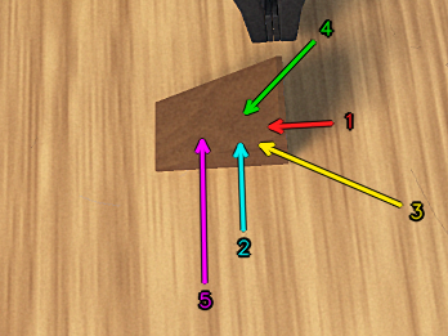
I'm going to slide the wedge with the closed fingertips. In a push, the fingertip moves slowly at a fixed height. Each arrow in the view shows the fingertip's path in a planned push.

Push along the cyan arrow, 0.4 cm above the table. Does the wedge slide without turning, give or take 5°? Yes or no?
Yes
